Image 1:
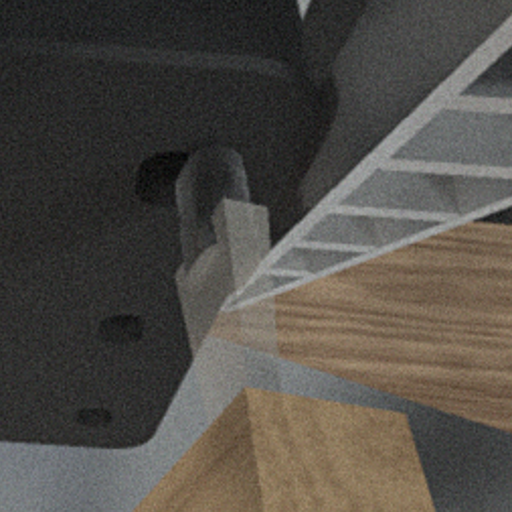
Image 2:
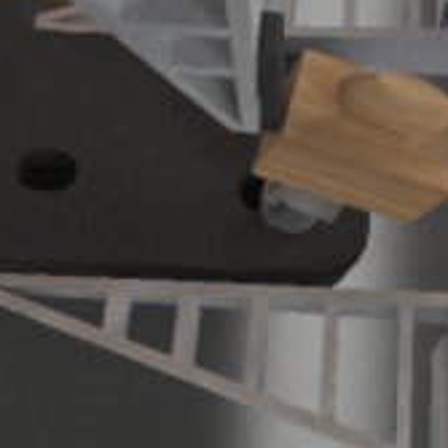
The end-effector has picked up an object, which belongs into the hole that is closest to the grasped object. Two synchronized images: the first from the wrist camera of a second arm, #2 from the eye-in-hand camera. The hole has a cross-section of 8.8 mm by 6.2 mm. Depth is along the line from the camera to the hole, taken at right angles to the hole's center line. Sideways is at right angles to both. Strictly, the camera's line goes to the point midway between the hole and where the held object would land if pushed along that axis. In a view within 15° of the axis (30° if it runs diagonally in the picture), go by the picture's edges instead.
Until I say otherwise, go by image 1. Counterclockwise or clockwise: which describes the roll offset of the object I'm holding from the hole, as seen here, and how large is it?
Clockwise, 10°.
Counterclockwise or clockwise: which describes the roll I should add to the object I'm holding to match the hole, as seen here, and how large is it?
Counterclockwise, 10°.
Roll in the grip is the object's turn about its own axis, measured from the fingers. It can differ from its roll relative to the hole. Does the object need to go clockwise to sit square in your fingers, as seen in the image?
No
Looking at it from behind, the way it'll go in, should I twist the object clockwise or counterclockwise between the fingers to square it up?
counterclockwise
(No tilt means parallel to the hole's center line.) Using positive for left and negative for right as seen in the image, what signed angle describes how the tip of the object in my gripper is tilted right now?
2°
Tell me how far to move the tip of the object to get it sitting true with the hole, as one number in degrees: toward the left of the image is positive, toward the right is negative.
-2°
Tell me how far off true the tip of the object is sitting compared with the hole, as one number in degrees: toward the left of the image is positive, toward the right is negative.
2°
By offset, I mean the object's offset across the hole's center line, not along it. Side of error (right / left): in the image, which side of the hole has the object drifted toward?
Right
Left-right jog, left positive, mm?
3.8 mm
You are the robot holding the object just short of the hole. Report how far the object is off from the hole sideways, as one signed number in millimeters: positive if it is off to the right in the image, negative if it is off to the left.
+3.8 mm
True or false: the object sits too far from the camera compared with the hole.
False
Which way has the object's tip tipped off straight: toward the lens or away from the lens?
Away from the lens, by 7°.
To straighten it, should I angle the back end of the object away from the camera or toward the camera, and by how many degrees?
Away from the camera, 7 degrees
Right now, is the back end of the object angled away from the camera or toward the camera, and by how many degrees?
Toward the camera, 7 degrees
